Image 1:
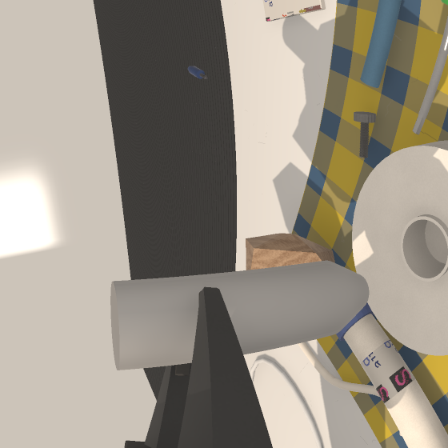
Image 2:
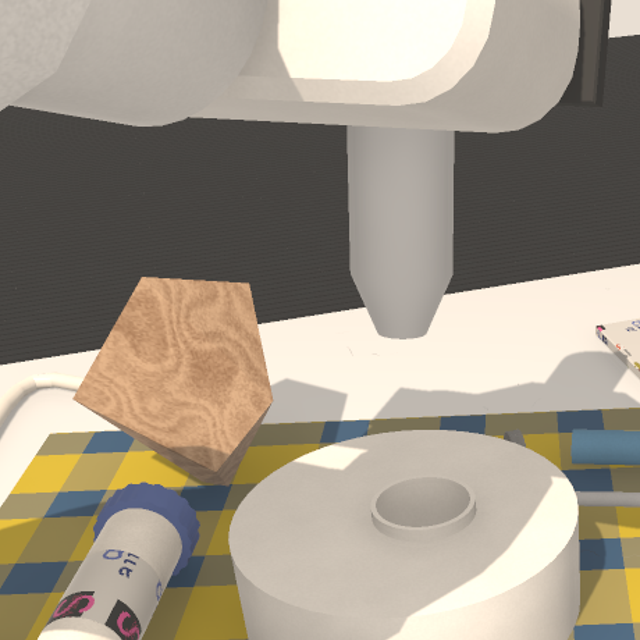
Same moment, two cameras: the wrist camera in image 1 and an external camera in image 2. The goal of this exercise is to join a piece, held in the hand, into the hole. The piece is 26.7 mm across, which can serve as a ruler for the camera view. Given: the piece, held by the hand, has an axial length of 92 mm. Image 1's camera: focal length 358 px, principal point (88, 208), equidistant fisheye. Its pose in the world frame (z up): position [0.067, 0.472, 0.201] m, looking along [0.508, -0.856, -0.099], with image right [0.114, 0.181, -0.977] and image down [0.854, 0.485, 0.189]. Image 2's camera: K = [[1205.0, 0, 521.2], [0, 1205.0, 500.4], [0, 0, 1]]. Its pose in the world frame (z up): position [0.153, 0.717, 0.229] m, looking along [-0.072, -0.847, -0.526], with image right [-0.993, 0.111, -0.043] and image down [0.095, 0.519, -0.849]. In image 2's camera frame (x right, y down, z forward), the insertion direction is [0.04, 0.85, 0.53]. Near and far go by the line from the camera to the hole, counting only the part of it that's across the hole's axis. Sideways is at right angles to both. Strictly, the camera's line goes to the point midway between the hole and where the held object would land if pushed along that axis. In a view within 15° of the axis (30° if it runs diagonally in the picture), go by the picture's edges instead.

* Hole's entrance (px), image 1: (424, 249)
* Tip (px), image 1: (357, 291)
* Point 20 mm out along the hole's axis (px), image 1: (403, 261)
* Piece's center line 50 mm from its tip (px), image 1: (245, 312)
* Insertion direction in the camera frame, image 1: [0.98, -0.19, 0.10]
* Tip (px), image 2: (402, 332)
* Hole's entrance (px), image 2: (423, 501)
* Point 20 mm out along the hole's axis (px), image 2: (416, 441)
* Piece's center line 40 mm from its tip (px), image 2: (401, 179)
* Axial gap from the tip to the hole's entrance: 5.45 cm
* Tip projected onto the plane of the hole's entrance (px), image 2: (420, 505)
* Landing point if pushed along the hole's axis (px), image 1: (426, 253)
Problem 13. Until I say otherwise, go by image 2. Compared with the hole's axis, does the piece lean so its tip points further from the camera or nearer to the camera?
Nearer
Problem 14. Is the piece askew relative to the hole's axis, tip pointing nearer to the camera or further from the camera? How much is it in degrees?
Nearer, 8°
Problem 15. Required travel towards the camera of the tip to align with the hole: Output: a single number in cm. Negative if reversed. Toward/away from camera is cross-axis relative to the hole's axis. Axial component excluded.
-0.21
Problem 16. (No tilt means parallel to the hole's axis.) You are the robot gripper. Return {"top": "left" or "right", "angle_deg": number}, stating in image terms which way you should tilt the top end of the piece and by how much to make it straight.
{"top": "left", "angle_deg": 5}
